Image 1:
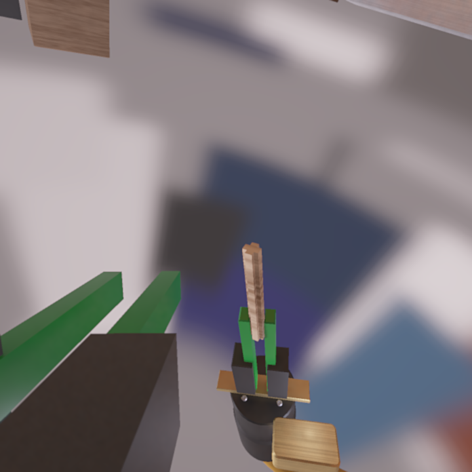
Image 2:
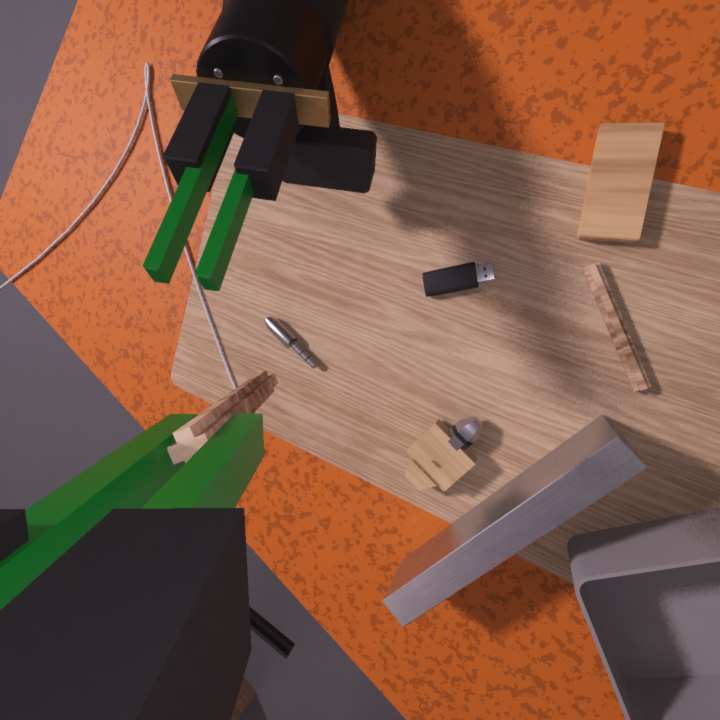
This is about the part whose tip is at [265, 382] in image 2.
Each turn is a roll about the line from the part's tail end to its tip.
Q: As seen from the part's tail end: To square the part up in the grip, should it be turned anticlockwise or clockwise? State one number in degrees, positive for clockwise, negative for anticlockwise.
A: 20
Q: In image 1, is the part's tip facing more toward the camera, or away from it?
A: toward
